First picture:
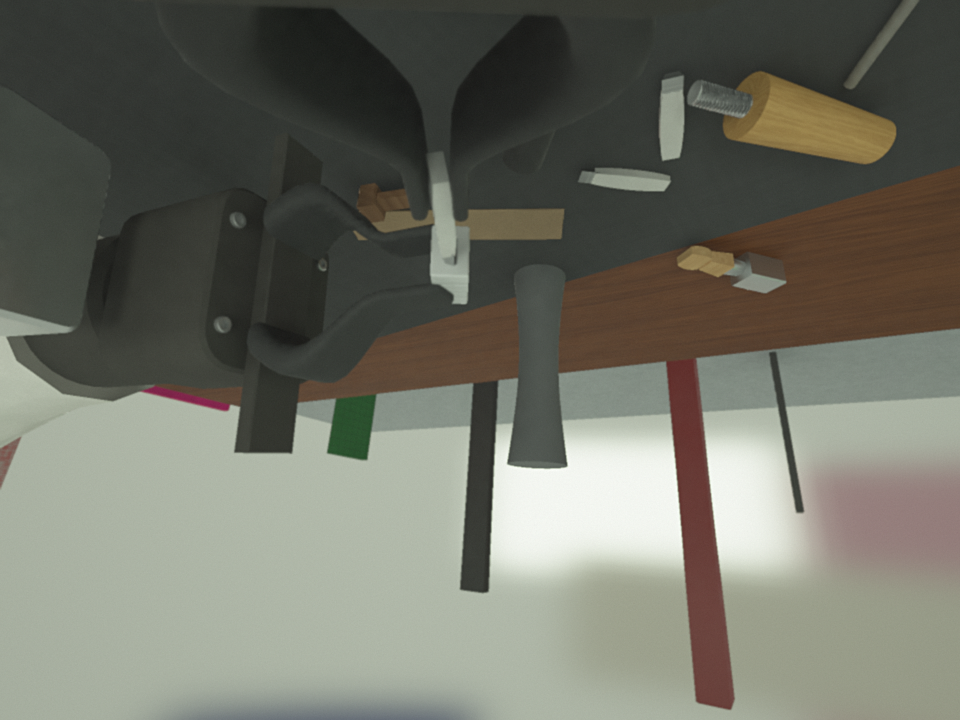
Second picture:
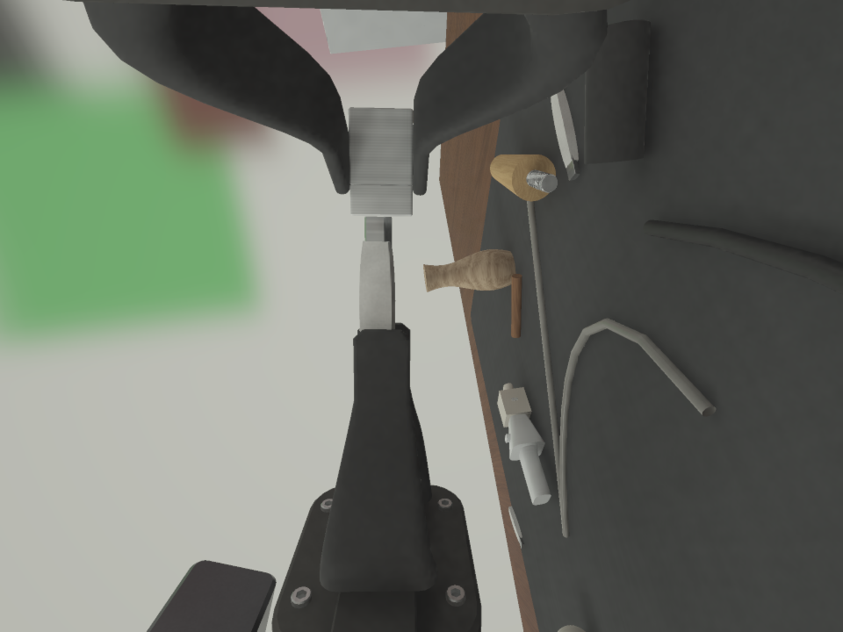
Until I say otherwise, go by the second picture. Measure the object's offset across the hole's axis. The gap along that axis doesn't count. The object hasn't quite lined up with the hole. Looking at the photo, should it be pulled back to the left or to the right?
It should be pulled back to the right.
